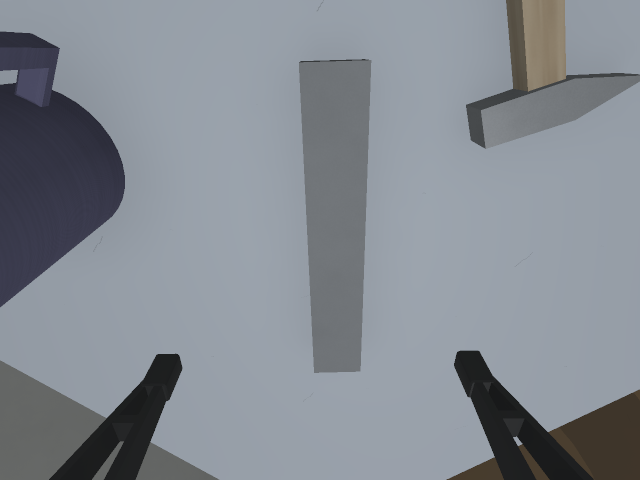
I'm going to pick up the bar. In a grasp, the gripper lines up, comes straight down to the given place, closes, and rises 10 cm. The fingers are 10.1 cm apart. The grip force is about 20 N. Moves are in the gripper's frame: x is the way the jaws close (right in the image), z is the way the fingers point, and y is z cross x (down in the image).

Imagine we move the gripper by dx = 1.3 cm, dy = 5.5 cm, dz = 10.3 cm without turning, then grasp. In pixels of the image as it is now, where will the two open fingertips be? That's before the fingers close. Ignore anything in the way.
(263, 305) and (408, 304)

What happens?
It's held firmly, and lifts cleanly.

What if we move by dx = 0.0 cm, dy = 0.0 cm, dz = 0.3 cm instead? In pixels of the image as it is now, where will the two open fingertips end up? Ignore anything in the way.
(184, 355) and (452, 352)

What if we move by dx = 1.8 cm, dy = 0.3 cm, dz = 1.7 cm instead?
(240, 334) and (483, 332)

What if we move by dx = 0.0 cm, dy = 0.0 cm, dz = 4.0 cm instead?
(209, 295) and (425, 293)

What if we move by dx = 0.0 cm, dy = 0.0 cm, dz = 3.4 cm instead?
(206, 304) and (429, 302)
